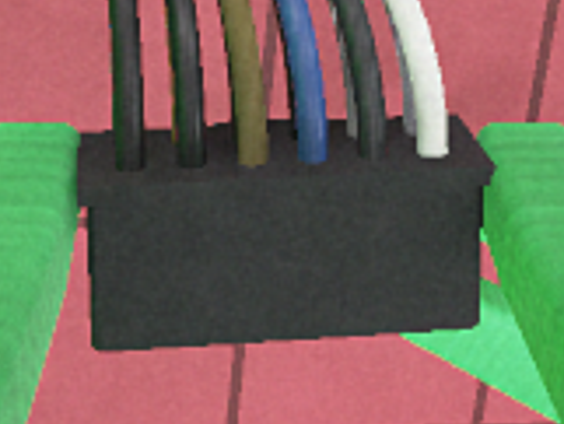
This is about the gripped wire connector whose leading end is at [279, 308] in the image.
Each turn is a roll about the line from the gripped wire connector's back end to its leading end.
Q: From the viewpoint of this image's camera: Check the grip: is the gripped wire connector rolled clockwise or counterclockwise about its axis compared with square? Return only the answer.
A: Counterclockwise
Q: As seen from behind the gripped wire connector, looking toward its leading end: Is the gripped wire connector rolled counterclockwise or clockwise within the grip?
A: Counterclockwise
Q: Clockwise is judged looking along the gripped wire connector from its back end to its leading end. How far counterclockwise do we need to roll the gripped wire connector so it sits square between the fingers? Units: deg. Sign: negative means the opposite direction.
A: -5.8
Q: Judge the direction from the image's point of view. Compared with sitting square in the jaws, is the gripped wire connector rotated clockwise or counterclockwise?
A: Counterclockwise
